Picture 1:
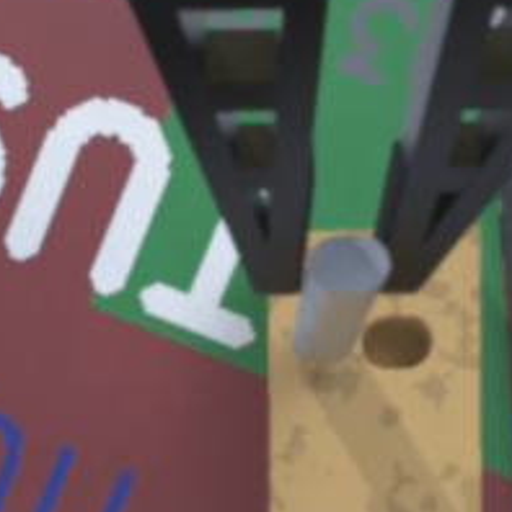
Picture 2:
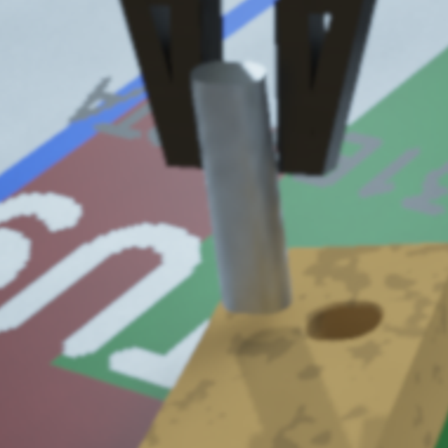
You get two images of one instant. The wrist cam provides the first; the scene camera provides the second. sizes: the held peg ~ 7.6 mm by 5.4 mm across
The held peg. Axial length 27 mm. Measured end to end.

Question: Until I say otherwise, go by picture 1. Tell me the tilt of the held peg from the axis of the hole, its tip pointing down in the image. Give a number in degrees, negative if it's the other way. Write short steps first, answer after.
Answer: Tip at x=322, y=341
20 mm back along its center line: x=340, y=287
If it were straight, that would be at x=316, y=310
The difference has a component of 22.5 px up in the image
At about 9.96 px/mm, that's 22.5 / 9.96 = 2.3 mm
Its top leans asin(2.3 / 20) = 7° that way, so its tip points down in the image
So: 7
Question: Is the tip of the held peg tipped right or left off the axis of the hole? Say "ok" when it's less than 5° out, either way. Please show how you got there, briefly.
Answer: Tip at x=322, y=341
20 mm back along its center line: x=340, y=287
If it were straight, that would be at x=316, y=310
The difference has a component of 23.7 px right
At about 10.04 px/mm, that's 23.7 / 10.04 = 2.4 mm
Its top leans asin(2.4 / 20) = 7° that way, so its tip points left
So: left
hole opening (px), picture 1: x=396, y=343
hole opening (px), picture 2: x=342, y=320
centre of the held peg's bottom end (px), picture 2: x=257, y=301
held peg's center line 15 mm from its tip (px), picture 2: x=241, y=176
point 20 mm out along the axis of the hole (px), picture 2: x=295, y=164
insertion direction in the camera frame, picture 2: [0.14, 0.82, 0.56]
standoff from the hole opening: 2.8 mm
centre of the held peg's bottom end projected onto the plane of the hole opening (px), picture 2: x=264, y=322
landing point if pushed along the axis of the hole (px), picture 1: x=323, y=345
